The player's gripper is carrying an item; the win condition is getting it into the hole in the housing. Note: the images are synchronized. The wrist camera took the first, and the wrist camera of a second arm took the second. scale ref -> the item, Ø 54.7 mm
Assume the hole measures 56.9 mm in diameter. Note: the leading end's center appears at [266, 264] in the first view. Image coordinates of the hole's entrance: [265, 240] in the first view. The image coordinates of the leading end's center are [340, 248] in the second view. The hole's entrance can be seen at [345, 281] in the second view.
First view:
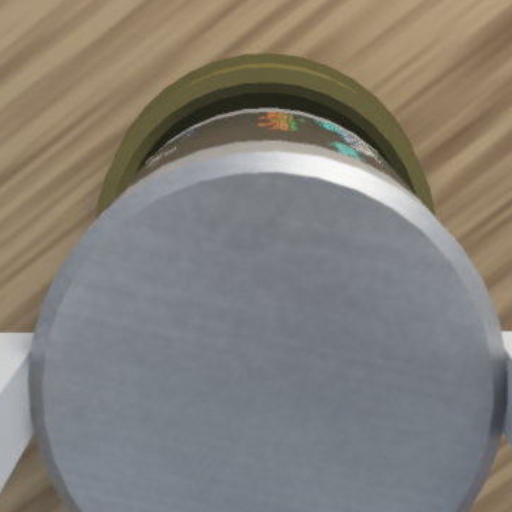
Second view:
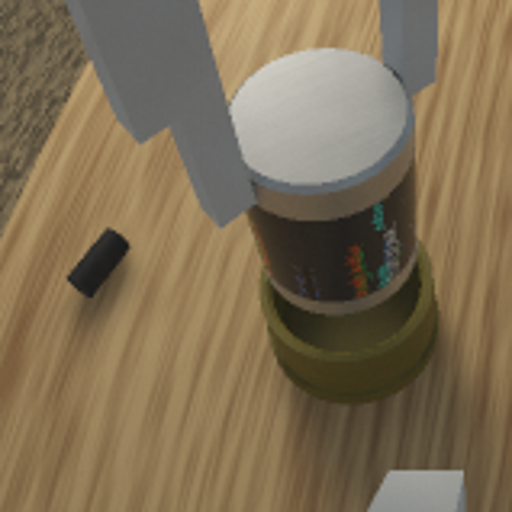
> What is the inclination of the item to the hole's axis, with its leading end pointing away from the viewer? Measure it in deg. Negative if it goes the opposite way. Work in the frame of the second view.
0
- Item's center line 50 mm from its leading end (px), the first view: [266, 339]
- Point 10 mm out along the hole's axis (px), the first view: [265, 249]
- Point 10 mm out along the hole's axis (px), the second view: [343, 268]
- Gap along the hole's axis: 23.7 mm
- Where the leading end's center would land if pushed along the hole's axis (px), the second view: [346, 281]
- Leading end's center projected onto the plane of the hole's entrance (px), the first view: [266, 241]
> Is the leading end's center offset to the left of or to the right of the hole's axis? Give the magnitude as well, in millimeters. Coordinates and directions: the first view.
Right, 0.2 mm
